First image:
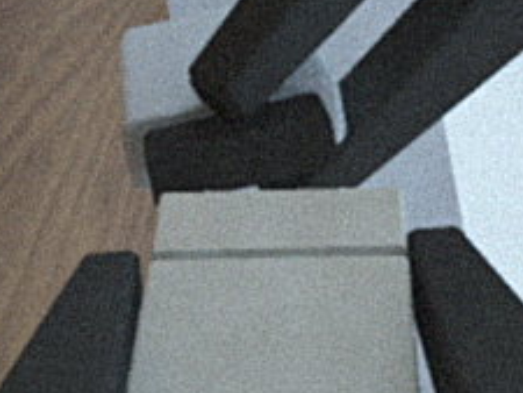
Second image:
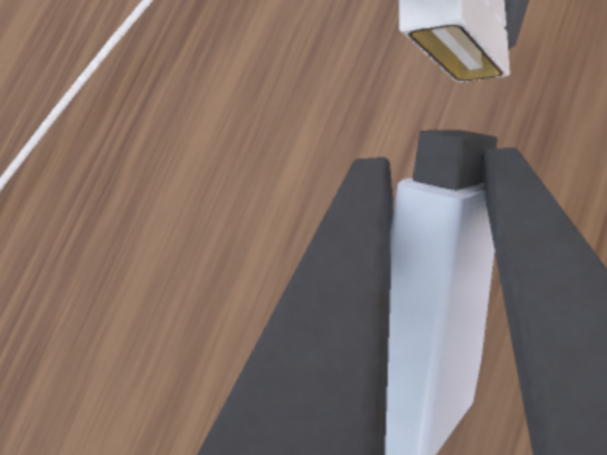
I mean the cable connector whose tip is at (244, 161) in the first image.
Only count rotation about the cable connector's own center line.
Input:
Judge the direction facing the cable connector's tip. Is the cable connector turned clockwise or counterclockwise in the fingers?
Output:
clockwise
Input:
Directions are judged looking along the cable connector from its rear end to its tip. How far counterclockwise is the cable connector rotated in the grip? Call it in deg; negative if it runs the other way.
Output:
18.1
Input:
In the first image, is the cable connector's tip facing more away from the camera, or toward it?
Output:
toward
